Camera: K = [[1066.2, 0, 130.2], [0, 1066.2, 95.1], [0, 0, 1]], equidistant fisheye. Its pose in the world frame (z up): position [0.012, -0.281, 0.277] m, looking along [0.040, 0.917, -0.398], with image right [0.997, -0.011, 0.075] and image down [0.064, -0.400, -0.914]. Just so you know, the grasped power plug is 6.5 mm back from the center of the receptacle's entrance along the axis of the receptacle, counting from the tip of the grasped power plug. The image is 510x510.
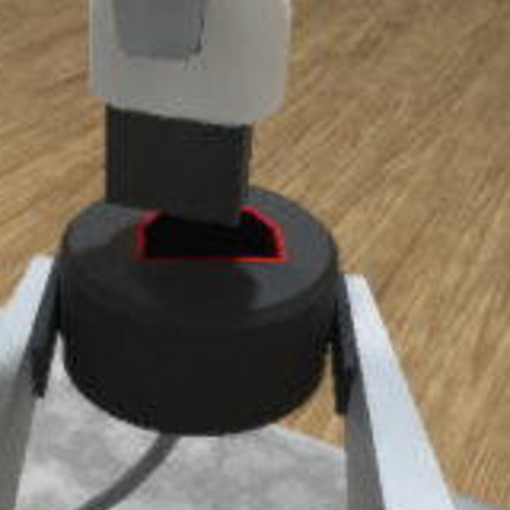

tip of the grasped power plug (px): [181, 192]
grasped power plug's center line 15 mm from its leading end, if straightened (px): [186, 86]
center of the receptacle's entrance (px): [209, 233]
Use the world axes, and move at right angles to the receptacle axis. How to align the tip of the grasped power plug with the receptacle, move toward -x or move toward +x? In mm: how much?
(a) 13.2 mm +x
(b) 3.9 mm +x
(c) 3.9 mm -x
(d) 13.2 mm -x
b
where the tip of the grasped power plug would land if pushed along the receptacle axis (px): [180, 234]
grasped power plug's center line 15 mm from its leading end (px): [186, 89]
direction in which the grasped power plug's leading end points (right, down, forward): [-0.02, 0.89, 0.45]
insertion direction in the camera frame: [-0.02, 0.92, 0.40]
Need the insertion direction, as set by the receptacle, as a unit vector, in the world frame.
[0.06, 0.00, -1.00]
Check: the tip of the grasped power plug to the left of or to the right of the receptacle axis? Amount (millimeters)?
left, 3.9 mm
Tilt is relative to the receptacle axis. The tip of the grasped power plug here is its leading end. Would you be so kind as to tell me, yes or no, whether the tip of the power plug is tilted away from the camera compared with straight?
Yes
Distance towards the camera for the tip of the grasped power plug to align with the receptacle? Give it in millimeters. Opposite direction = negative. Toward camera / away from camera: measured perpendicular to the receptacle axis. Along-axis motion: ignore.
-0.6
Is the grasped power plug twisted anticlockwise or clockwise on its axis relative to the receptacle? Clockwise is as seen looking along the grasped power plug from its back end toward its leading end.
clockwise
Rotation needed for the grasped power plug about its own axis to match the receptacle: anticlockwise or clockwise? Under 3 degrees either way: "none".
anticlockwise
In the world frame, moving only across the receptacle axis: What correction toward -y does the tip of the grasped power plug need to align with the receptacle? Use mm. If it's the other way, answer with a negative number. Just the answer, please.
-0.2
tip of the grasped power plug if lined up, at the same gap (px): [211, 191]
